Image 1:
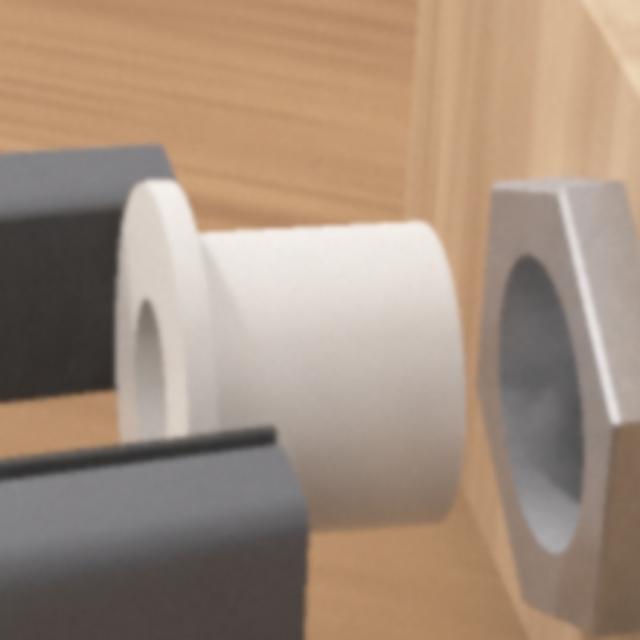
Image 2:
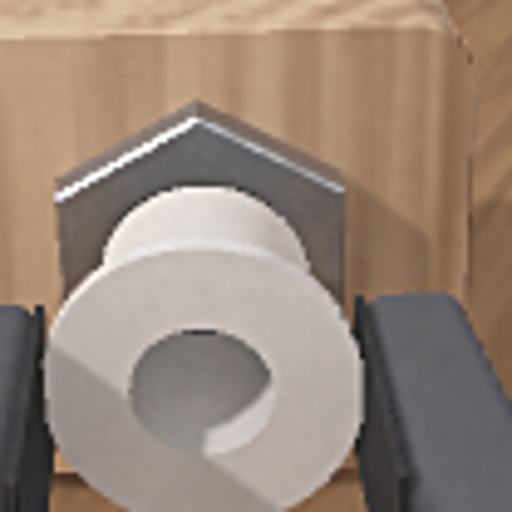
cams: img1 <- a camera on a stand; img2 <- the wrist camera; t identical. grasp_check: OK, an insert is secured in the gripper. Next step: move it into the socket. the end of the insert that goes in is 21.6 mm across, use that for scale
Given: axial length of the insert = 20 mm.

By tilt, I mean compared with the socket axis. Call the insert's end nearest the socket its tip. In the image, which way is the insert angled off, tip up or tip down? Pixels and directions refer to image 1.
Tip down
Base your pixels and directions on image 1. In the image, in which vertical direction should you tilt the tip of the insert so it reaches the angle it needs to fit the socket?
Up
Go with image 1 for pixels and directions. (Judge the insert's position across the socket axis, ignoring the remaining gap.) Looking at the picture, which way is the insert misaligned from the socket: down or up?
Up
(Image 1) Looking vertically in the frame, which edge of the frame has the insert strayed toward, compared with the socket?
The top edge
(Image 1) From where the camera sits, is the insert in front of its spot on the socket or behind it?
in front
